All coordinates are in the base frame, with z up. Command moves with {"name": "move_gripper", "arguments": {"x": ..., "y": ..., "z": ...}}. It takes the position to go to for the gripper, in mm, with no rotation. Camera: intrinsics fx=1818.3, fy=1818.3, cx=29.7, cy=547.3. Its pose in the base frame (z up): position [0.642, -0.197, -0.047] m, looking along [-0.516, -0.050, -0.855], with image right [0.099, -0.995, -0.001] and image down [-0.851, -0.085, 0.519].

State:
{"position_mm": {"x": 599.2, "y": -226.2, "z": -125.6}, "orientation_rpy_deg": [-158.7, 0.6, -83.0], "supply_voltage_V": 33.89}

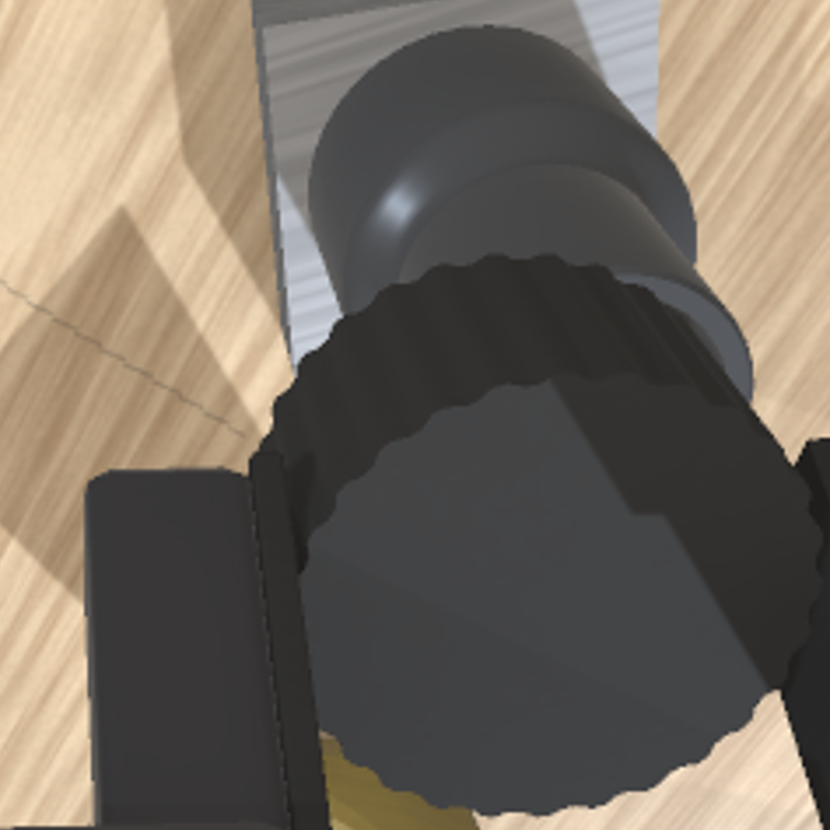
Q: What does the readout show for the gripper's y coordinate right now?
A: -226.2

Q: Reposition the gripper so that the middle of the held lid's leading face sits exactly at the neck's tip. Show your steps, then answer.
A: Now at {"x": 599.2, "y": -226.2, "z": -125.6}
Move by {"x": -4.6, "y": -12.4, "z": -18.6}
x: 599.2 - 4.6 = 594.6
y: -226.2 - 12.4 = -238.6
z: -125.6 - 18.6 = -144.2
Answer: {"name": "move_gripper", "arguments": {"x": 594.6, "y": -238.6, "z": -144.2}}

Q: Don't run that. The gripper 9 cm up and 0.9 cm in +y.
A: {"name": "move_gripper", "arguments": {"x": 599.2, "y": -217.2, "z": -35.6}}
